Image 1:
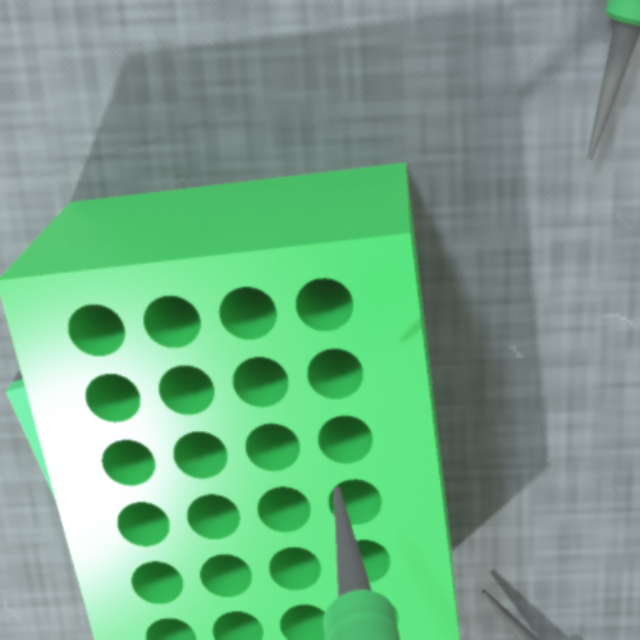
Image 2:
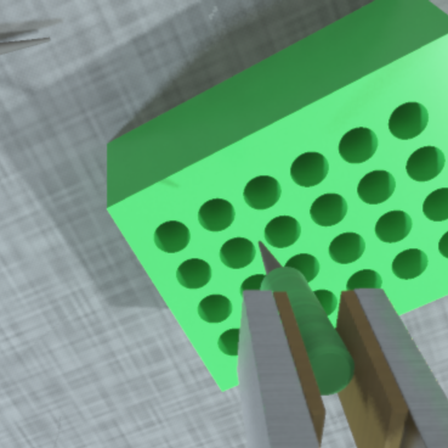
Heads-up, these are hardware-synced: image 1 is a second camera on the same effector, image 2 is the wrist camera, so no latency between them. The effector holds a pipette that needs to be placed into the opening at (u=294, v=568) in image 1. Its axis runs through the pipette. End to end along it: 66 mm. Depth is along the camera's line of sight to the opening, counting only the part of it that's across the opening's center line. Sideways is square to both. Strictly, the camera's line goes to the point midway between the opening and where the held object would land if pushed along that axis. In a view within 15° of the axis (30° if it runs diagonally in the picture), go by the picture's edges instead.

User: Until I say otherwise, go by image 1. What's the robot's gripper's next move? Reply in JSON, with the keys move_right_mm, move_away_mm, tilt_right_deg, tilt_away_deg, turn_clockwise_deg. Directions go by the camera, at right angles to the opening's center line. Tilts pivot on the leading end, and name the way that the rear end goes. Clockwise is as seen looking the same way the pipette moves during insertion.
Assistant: {"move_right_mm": -5.8, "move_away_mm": 33.5, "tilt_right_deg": -9, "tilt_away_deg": -3, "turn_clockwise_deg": 0}
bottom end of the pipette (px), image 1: [336, 489]
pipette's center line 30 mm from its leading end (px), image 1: [360, 623]
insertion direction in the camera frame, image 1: [0.00, -0.36, 0.93]
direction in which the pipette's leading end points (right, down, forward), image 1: [-0.15, -0.42, 0.89]
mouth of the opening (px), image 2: [376, 187]
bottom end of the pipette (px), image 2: [259, 242]
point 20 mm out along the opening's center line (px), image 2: [398, 222]
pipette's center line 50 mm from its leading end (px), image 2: [305, 331]
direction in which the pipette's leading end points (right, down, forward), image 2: [-0.02, -0.39, 0.92]
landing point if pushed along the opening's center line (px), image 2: [246, 199]
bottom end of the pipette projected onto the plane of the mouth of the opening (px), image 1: [342, 418]
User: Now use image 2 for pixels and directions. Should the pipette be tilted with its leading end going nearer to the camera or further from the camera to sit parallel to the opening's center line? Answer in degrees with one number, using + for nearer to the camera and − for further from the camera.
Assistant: 7.9
